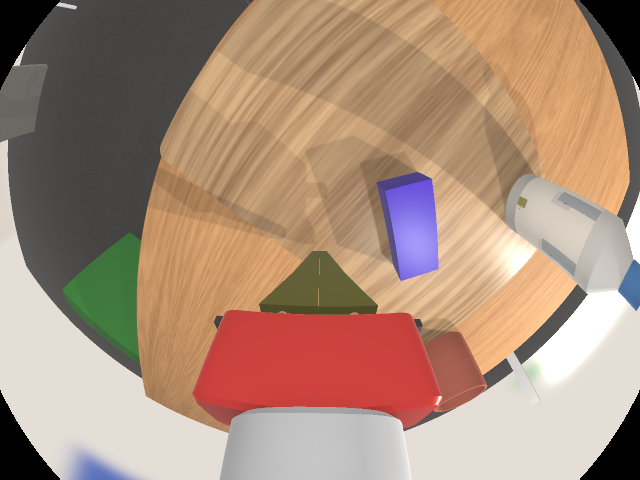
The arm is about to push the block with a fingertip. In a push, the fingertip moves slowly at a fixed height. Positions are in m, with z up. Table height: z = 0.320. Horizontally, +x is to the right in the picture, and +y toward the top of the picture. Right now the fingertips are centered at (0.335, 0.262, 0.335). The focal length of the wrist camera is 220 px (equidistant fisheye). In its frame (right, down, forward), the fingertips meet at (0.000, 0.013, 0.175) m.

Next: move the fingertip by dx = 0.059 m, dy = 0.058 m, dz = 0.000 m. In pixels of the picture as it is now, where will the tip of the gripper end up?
(401, 186)

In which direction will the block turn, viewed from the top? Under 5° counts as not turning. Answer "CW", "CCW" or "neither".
CW

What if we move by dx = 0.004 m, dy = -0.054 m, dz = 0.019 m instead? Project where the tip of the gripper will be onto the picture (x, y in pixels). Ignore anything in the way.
(324, 319)
